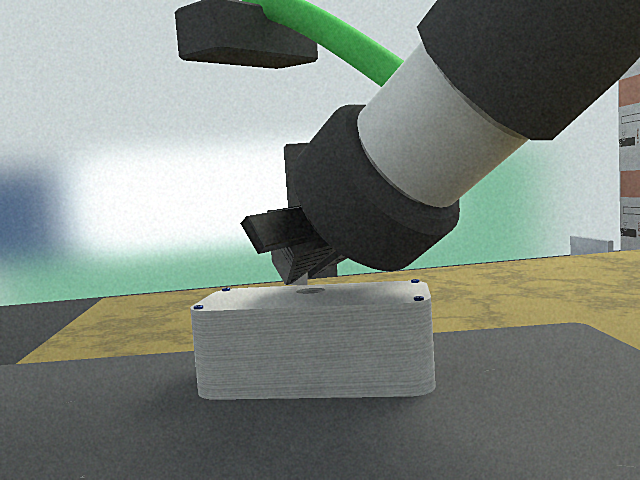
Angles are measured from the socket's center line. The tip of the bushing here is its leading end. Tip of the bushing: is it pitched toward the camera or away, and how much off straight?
Toward, 9°
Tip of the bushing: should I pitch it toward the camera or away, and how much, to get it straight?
Away, 9°
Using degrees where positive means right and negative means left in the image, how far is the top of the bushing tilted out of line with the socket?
6°
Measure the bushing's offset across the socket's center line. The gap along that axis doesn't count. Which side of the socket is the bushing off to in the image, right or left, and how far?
Left, 7.3 mm
